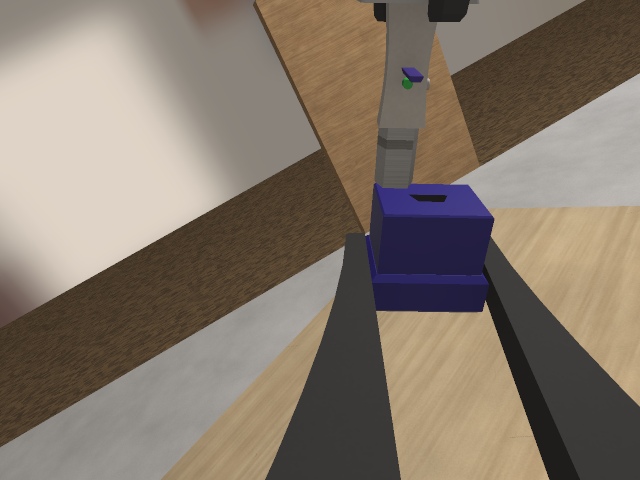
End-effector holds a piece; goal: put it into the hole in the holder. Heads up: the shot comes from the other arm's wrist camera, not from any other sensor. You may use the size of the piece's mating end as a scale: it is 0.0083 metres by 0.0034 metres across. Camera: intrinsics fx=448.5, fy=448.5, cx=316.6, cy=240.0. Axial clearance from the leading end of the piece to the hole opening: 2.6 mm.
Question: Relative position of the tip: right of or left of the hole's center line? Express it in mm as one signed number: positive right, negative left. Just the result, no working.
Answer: -8
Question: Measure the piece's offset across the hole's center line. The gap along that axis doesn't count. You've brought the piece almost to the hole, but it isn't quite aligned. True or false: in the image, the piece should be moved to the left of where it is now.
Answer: False
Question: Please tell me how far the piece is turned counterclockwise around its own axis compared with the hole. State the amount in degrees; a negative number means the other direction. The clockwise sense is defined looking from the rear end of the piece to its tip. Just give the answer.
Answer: -1.1
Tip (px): (394, 185)
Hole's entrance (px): (429, 198)
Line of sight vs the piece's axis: 67.8 degrees
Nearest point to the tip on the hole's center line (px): (431, 186)
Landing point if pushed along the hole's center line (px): (393, 196)
